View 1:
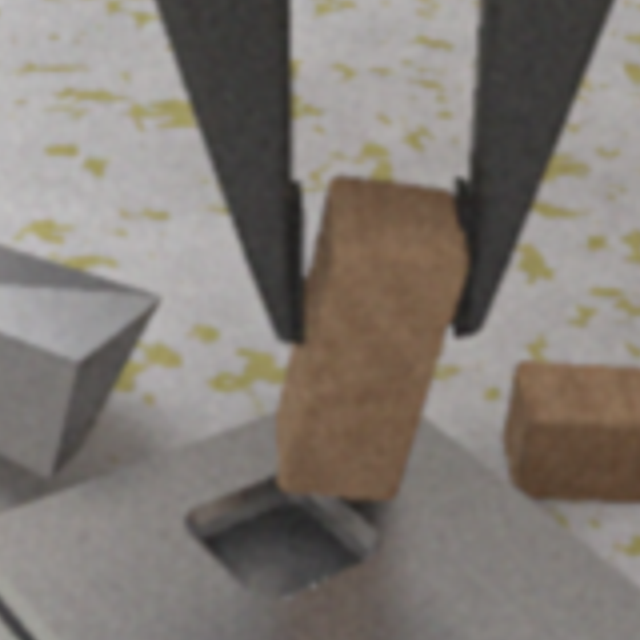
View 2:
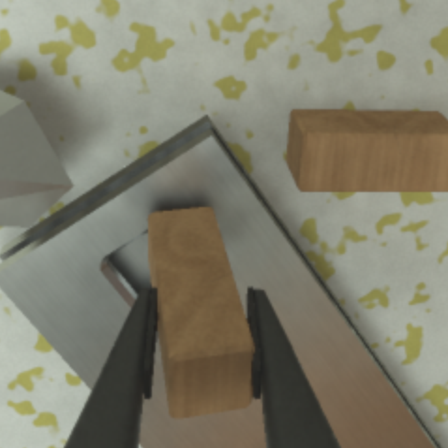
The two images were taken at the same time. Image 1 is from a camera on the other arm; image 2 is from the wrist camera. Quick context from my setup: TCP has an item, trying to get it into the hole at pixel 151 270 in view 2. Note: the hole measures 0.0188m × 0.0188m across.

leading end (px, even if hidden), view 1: [334, 458]
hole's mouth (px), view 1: [283, 532]
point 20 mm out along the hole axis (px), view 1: [293, 417]
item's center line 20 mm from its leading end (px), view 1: [361, 355]
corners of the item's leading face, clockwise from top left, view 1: [279, 417], [382, 426], [391, 500], [284, 492]
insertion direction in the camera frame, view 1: [-0.14, 0.84, 0.52]
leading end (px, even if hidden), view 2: [180, 234]
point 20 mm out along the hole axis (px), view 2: [151, 323]
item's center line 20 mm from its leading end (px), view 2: [192, 292]
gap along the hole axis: 3 mm
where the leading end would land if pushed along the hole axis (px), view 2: [179, 227]
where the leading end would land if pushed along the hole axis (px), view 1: [332, 475]
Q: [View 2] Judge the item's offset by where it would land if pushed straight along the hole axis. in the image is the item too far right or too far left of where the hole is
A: too far right
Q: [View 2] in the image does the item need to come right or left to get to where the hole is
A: left
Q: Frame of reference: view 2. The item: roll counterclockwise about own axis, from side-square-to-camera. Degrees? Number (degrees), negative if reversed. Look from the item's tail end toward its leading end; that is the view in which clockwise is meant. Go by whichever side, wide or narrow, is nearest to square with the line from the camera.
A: -9.8
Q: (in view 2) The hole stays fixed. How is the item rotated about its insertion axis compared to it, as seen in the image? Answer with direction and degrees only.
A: clockwise 32.9 degrees
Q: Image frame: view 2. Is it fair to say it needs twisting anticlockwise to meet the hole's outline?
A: Yes
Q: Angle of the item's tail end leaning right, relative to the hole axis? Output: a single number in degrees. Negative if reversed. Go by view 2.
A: +5.1
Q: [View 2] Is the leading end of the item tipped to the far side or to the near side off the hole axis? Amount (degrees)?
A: 6.6° to the near side
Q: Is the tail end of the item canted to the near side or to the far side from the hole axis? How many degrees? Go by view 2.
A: 6.6° to the far side
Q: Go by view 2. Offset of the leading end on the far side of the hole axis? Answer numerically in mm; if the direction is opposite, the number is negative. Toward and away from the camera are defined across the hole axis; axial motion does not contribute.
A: -13
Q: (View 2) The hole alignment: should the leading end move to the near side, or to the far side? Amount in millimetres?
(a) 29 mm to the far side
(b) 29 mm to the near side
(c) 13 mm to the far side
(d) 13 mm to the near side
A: c
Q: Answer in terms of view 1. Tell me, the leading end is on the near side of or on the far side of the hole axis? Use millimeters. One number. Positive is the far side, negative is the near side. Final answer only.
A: +14
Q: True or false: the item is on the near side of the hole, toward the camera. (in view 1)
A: False
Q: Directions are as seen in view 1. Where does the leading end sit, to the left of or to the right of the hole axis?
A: right
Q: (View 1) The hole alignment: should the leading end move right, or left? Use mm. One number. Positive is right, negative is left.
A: -6
